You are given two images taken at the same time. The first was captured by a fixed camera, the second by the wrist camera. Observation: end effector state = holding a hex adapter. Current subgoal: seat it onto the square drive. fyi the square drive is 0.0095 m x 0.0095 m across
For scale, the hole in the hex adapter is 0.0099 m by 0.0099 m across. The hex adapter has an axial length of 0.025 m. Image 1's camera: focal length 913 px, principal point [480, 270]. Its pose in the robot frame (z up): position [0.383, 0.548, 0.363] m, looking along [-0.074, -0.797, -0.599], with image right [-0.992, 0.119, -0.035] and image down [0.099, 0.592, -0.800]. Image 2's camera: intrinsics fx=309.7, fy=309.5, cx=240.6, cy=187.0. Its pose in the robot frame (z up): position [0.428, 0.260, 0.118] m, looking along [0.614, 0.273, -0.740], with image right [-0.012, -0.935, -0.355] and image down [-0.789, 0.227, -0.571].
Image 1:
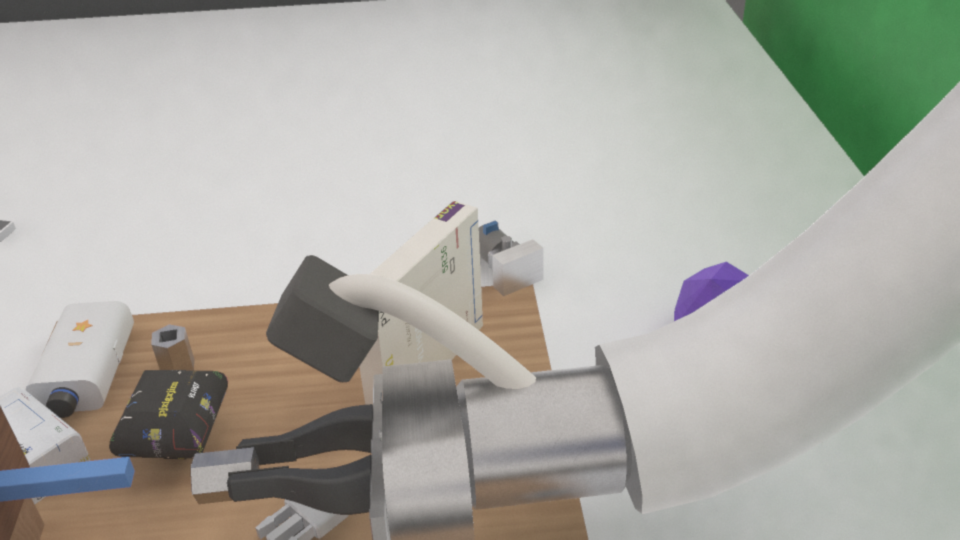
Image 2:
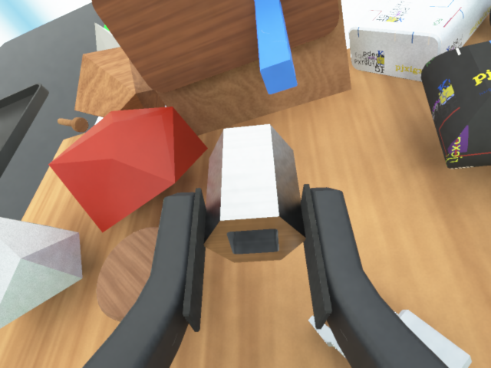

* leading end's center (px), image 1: [196, 479]
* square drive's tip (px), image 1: [129, 472]
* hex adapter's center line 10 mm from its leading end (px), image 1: [220, 476]
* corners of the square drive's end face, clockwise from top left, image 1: [128, 456], [134, 470], [130, 487], [124, 473]
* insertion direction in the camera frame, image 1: [-0.99, 0.10, -0.07]
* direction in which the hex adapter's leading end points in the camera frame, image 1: [-0.99, 0.10, -0.07]
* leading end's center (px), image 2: [250, 153]
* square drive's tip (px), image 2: [279, 78]
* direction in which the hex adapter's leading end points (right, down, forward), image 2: [-0.01, -0.79, 0.61]
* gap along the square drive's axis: 30.0 mm
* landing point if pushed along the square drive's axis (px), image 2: [248, 84]
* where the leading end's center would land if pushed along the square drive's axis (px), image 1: [124, 487]

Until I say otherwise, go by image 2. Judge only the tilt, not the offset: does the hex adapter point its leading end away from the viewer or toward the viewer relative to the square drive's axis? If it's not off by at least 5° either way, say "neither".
neither

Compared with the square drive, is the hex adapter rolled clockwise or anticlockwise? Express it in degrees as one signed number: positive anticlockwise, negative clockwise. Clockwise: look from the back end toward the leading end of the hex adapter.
-13.7

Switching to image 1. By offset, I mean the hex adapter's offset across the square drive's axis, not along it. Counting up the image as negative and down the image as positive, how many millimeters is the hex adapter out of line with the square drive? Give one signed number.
+6.1 mm
